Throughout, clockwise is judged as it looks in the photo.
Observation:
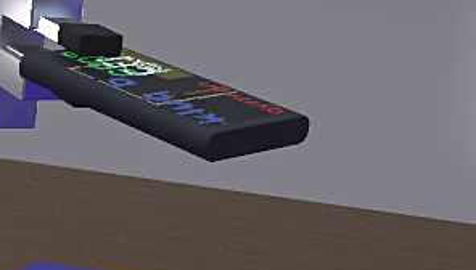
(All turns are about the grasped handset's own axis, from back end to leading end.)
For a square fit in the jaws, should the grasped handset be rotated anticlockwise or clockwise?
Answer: clockwise

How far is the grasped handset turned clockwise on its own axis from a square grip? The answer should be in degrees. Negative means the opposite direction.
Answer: -4
